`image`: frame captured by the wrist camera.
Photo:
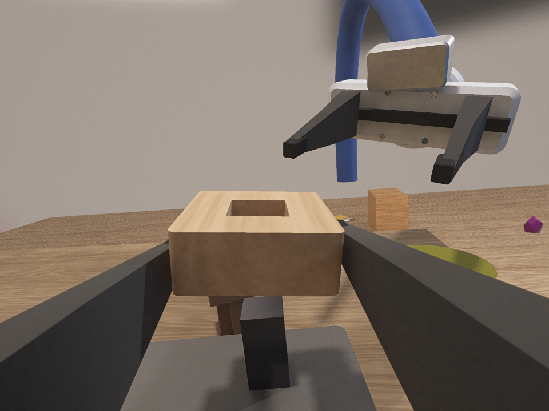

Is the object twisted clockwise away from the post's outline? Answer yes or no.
No

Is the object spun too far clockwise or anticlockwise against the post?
anticlockwise

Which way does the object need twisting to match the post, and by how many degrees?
Clockwise, 2°

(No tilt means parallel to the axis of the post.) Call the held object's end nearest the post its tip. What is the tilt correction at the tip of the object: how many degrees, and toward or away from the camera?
4° toward the camera

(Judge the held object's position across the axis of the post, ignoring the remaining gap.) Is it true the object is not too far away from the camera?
Yes

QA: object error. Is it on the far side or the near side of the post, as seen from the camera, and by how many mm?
Near side, 12 mm

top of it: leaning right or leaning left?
right
